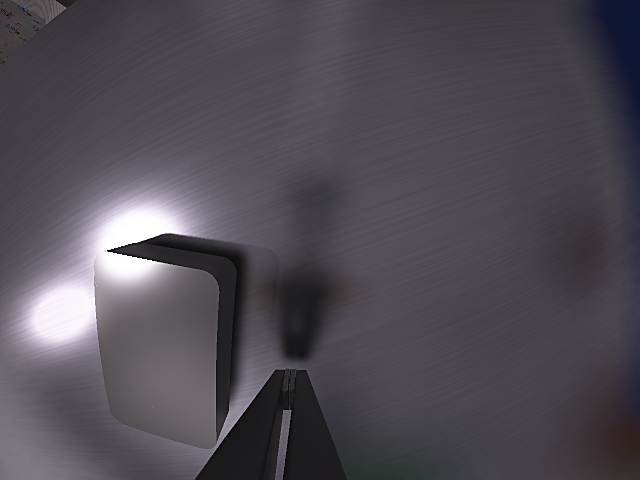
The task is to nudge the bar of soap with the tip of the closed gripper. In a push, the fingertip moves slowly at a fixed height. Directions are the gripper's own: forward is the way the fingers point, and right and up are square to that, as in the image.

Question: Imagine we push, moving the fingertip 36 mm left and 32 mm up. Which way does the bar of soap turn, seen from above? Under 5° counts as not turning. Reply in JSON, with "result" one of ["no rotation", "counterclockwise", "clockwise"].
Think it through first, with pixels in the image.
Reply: The push goes from [291, 378] to [194, 301].
In the image, it goes mostly left.
The center of mass is at [164, 349].
The push's line passes above the center of mass.
Pushing left, above the center of mass, turns it counterclockwise.
Answer: {"result": "counterclockwise"}
